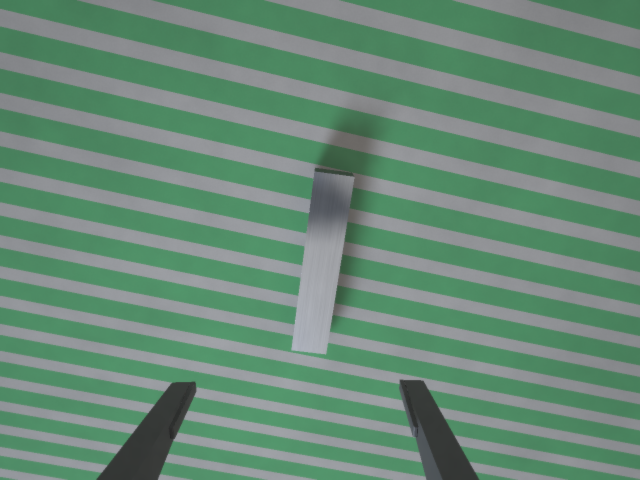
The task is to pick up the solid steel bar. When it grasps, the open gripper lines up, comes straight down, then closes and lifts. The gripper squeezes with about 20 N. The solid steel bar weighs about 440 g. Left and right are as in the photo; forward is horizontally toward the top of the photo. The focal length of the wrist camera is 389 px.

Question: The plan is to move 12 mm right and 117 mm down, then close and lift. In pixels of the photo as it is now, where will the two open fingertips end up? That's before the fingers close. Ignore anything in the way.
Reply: (267, 270) and (383, 269)

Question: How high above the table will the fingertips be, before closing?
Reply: 13 mm

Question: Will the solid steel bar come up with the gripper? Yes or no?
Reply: Yes

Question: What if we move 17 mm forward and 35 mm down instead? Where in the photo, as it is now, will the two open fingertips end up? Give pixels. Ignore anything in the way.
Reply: (216, 302) and (386, 301)

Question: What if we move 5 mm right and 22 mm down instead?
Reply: (222, 351) and (399, 350)
